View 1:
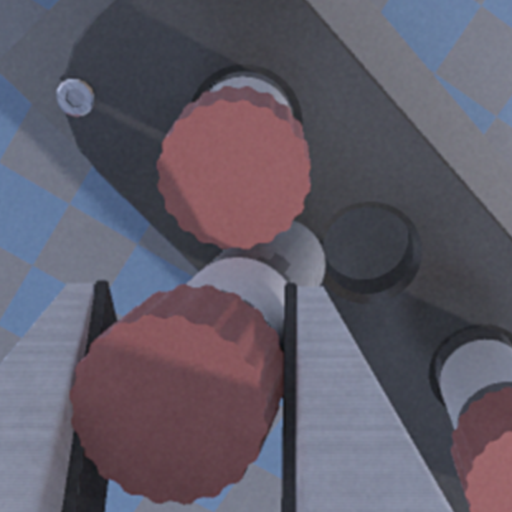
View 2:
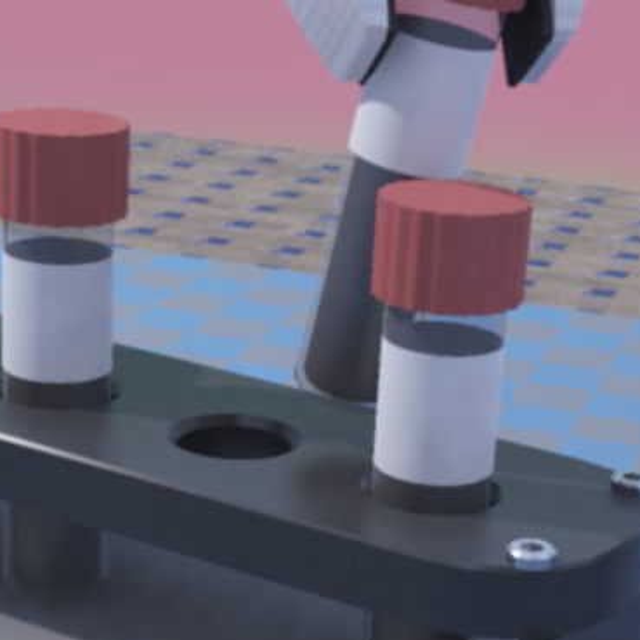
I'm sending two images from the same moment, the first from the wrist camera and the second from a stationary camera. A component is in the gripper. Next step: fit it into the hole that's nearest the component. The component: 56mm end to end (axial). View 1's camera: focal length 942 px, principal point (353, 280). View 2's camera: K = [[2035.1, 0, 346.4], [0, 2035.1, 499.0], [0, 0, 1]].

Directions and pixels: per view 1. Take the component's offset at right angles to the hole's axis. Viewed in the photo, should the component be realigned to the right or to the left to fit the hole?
Right

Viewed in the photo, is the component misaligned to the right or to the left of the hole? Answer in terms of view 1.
Left

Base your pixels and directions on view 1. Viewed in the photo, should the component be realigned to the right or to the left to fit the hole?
Right

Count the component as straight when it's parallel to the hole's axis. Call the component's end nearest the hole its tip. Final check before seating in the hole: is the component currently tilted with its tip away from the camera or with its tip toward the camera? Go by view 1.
It is tilted with its tip 7.5° away from the camera.

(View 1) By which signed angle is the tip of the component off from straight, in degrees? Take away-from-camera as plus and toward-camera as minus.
+7.5°

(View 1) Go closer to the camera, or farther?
Farther.

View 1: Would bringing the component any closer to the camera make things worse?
Yes

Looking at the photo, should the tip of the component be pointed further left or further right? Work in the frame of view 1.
It should be pointed further left.

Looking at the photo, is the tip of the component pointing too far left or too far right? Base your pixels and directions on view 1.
It's pointing too far right.
